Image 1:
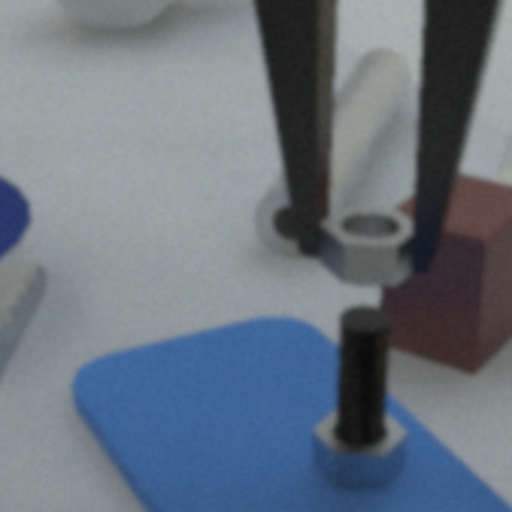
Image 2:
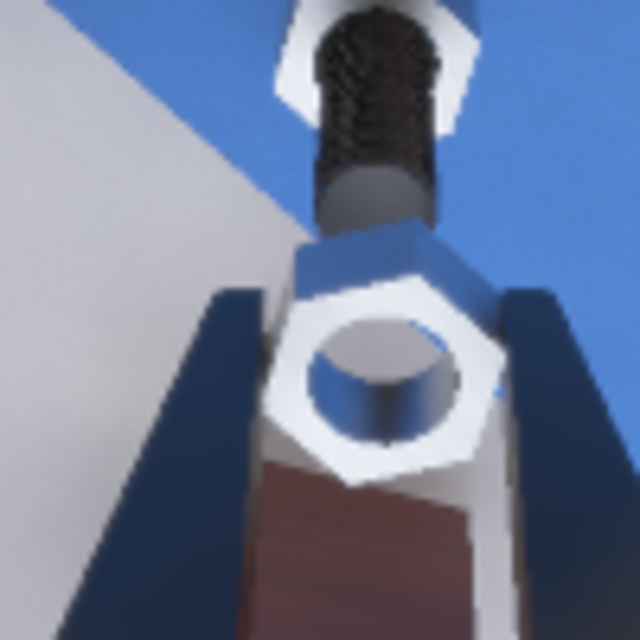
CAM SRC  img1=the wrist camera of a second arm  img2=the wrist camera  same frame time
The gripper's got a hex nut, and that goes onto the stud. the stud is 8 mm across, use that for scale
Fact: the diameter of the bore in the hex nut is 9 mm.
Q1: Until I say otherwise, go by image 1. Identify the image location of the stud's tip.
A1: [365, 316]
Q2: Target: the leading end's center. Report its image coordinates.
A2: [368, 266]
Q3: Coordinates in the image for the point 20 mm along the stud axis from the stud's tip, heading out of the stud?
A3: [370, 194]
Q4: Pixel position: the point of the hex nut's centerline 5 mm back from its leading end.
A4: [370, 236]
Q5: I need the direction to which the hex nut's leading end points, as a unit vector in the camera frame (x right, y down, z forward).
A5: [-0.03, 0.90, 0.44]
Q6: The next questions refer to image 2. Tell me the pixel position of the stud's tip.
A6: [375, 216]
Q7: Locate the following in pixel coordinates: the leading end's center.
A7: [383, 318]
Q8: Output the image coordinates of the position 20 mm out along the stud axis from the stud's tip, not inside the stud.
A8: [374, 399]
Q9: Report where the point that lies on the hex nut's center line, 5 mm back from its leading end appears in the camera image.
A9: [383, 364]
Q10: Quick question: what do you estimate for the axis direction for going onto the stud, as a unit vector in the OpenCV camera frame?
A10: [0.00, -0.37, 0.93]
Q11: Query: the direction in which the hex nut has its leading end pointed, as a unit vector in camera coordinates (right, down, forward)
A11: [0.00, -0.37, 0.93]
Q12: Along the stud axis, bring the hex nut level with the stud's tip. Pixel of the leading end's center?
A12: [383, 259]
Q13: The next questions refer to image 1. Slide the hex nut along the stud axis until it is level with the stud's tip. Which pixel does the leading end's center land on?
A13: [366, 306]
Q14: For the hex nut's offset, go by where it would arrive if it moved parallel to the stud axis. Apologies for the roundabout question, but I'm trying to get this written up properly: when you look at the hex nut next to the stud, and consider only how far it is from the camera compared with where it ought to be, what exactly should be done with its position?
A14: Move it closer to the camera
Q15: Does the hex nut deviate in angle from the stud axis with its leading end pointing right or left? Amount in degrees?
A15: 0°
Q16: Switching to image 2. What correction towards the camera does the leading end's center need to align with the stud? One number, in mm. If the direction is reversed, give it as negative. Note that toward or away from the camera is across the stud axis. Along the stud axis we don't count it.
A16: +3
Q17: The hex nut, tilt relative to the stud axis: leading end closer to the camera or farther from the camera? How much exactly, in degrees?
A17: 0°
